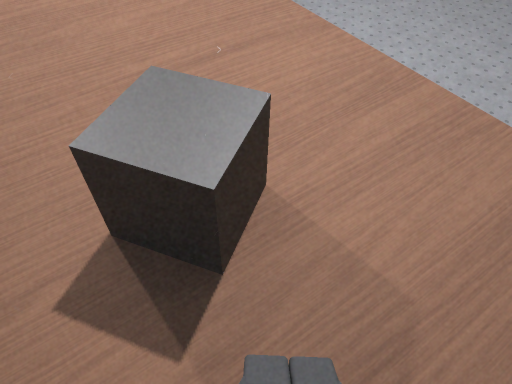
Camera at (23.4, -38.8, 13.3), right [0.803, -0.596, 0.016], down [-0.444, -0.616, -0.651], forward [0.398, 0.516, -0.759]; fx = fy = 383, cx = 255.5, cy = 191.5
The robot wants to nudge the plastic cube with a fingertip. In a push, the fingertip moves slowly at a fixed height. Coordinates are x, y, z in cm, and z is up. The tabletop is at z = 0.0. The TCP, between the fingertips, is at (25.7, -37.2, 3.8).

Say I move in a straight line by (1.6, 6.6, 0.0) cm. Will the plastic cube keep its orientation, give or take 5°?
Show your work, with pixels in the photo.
The push goes from (287, 372) to (200, 175).
In the photo, it goes mostly up.
The center of mass is at (186, 168). Projected to the push's height, it's at (182, 144).
The push's line passes through the center of mass.
Pushing up, through the center of mass, slides it with almost no turn.
Answer: Yes.

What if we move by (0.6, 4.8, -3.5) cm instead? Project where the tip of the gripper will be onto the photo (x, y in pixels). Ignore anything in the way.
(211, 278)

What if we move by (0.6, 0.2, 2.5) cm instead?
(314, 309)
